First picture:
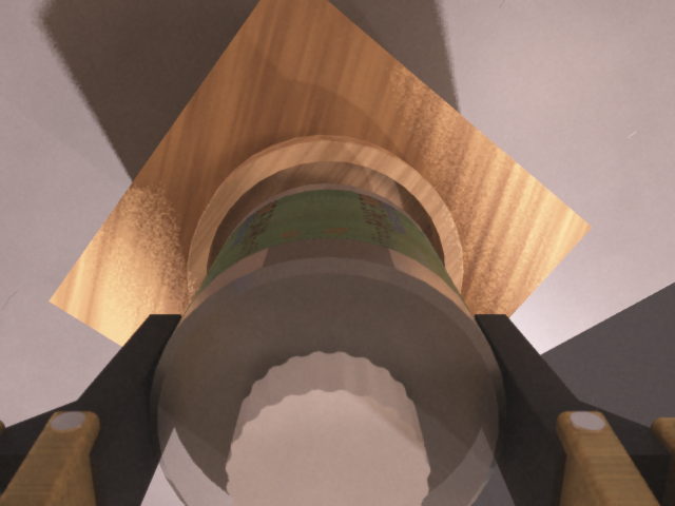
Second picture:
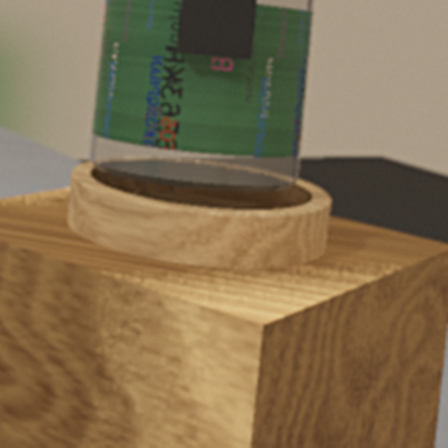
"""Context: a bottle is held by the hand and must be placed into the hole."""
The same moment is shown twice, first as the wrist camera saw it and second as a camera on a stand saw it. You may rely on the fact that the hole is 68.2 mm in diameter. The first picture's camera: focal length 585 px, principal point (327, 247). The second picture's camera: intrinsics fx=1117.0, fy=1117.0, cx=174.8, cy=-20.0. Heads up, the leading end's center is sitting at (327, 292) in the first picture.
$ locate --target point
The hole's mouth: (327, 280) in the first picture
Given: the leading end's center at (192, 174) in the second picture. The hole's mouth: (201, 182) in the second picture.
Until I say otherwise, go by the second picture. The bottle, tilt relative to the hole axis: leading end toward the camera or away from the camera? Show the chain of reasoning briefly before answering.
If it were straight, the bottle would be seen about 79° from end-on
It's seen about 83° from end-on
Its back end leans 83 - 79 = 4° away from the camera, so its leading end points toward the camera
So: toward
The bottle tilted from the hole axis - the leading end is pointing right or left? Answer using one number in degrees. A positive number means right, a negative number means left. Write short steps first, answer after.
Leading end at (192, 174)
30 mm back along its center line: (202, 76)
If it were straight, that would be at (202, 77)
The difference has a component of 0.6 px left
At about 3.28 px/mm, that's 0.6 / 3.28 = 0.2 mm
Its back end leans asin(0.2 / 30) = 0° that way
So: 0
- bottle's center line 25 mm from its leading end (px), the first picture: (327, 331)
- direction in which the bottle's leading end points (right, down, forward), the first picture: [0.00, -0.30, 0.95]
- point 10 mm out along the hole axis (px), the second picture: (204, 150)
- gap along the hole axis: 2.2 mm
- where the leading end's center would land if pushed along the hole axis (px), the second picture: (191, 181)
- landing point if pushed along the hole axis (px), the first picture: (327, 290)
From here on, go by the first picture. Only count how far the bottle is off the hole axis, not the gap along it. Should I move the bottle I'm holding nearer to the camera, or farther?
I should move it nearer.
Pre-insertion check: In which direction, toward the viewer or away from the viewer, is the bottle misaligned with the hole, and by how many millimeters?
Away from the viewer, 2.9 mm
